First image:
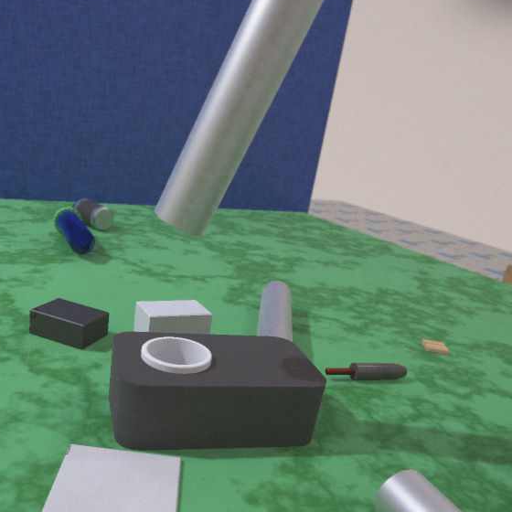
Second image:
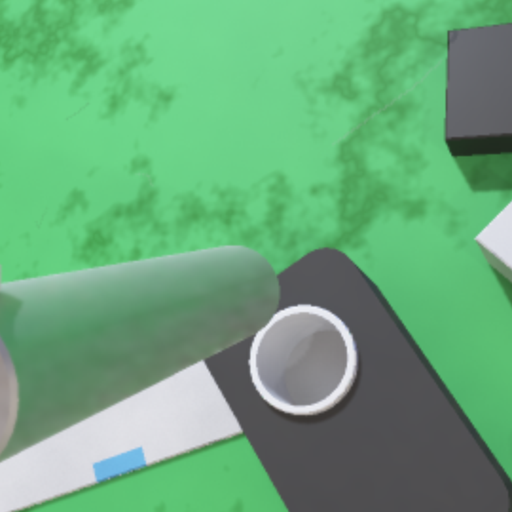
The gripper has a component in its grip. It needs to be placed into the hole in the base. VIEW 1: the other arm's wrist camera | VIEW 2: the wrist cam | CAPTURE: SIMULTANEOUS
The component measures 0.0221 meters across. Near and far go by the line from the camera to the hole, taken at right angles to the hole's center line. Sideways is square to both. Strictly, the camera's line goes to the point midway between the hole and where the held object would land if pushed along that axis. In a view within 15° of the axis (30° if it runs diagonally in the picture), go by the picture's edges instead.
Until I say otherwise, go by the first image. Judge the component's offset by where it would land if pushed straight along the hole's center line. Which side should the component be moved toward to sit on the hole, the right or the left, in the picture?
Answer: right

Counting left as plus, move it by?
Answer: -5.9 mm

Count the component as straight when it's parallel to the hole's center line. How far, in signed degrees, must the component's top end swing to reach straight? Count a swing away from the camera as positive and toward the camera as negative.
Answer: +2°

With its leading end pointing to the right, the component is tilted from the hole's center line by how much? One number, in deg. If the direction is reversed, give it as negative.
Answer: -19

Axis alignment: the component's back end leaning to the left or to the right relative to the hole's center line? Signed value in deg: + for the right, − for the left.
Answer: 19

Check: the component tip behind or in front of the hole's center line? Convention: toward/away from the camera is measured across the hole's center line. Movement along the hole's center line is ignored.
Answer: Behind

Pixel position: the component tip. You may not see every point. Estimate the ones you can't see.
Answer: [179, 222]

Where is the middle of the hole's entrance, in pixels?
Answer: [177, 351]

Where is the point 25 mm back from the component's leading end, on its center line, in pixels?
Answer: [207, 165]

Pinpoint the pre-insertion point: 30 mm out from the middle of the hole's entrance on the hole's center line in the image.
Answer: [185, 286]

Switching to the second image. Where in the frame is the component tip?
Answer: [234, 291]

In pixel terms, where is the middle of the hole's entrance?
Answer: [300, 358]

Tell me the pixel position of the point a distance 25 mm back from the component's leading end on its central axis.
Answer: [201, 302]

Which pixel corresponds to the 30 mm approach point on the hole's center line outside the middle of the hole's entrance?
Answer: [265, 339]

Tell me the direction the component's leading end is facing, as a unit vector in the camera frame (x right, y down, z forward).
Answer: [0.37, -0.08, 0.93]

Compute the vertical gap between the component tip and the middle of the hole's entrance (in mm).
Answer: 55.8 mm

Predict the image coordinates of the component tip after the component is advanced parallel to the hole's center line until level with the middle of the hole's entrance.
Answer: [304, 336]

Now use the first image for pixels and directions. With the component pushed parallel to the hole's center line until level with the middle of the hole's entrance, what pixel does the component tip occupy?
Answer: [164, 346]
